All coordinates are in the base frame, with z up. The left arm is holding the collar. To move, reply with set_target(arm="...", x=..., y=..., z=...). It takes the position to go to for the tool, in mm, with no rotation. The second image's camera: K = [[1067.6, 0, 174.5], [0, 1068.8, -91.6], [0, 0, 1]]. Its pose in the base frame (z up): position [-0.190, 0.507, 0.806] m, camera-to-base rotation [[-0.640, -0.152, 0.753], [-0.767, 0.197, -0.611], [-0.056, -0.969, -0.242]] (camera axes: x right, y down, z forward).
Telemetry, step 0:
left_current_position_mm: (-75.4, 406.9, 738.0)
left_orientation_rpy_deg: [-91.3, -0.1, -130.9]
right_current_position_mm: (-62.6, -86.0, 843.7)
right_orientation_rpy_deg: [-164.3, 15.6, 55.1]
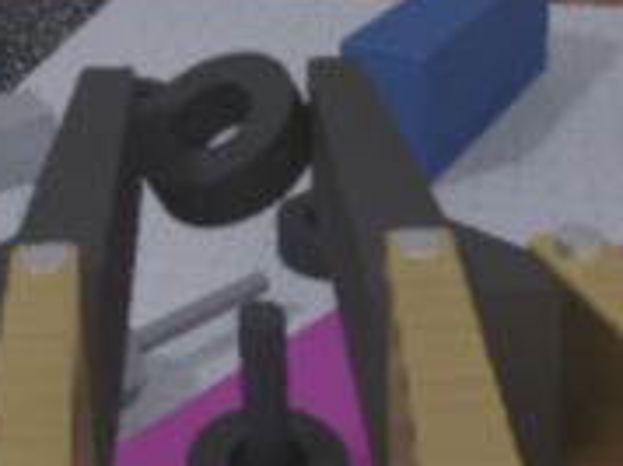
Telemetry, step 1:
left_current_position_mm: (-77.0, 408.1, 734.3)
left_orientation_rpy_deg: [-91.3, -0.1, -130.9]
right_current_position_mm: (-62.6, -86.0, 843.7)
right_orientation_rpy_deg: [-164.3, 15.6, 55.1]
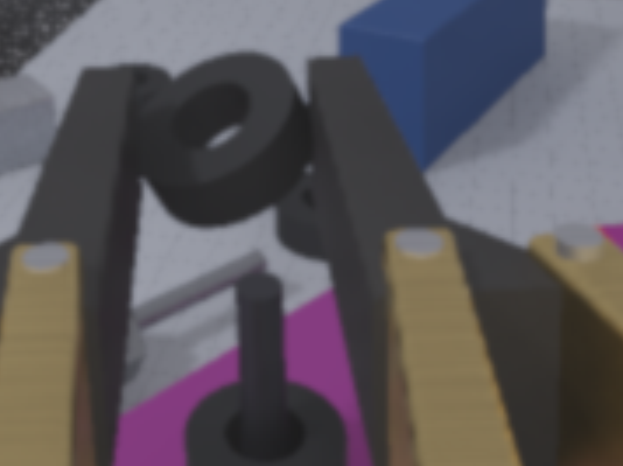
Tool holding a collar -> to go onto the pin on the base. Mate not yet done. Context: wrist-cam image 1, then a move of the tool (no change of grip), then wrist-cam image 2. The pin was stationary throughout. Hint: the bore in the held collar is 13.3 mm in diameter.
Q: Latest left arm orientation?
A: [-91.3, -0.1, -130.9]

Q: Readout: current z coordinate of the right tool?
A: 843.7

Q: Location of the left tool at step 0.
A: (-75.4, 406.9, 738.0)

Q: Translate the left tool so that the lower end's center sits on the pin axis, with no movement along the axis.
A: set_target(arm="left", x=-78.2, y=405.7, z=734.3)
